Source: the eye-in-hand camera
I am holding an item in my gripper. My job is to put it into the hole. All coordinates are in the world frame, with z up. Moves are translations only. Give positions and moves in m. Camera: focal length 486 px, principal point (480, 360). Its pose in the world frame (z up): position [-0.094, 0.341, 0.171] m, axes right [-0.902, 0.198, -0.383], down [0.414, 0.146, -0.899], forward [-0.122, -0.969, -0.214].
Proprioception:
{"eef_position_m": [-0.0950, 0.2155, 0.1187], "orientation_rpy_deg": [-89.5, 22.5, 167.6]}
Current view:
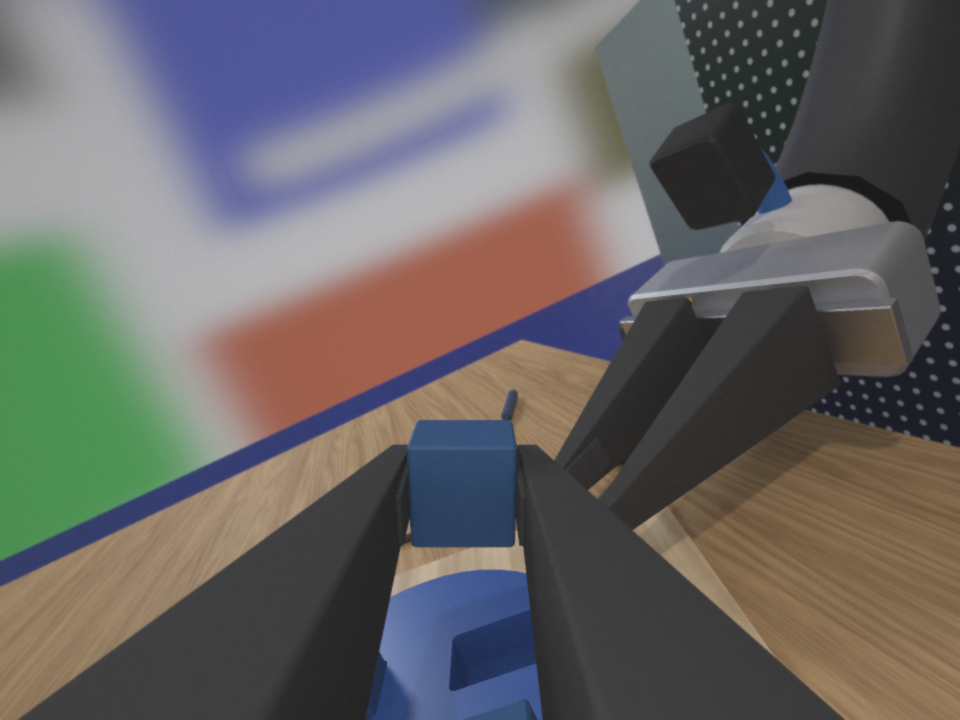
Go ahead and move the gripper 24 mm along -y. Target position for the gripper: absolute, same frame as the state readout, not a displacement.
[-0.0950, 0.1915, 0.1187]
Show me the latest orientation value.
[-89.5, 22.5, 167.6]
